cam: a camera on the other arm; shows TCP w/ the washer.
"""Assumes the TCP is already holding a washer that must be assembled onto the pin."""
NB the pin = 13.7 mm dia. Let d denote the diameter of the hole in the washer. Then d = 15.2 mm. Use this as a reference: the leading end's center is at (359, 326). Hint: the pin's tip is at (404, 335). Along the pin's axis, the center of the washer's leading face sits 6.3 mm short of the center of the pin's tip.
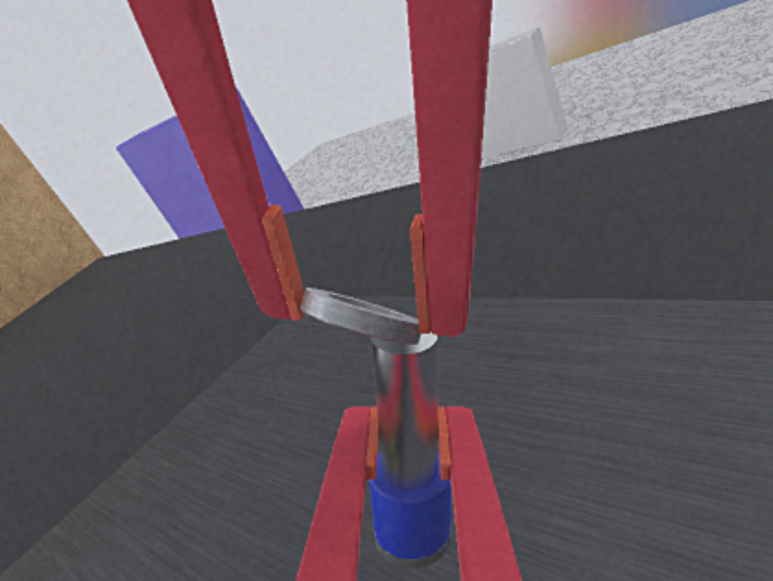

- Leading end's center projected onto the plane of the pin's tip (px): (362, 353)

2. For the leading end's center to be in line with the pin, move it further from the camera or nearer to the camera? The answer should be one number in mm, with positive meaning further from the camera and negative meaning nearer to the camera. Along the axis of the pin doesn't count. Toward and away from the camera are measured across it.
+5.7

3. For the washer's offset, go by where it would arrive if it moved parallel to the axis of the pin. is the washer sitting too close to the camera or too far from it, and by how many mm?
too close to the camera, 5.7 mm
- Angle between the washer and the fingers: 44°
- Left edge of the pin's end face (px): (371, 337)

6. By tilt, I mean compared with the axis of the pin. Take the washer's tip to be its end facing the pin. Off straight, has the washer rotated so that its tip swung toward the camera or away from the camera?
Toward the camera

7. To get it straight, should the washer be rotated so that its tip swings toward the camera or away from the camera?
Away from the camera

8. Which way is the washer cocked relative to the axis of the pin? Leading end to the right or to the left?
Left

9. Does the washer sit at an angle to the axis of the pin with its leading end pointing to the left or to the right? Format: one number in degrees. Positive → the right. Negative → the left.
-20
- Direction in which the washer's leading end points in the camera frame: [-0.29, 0.94, 0.17]
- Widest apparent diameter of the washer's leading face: 123 px
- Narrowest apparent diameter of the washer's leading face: 13 px
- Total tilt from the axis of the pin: 33°
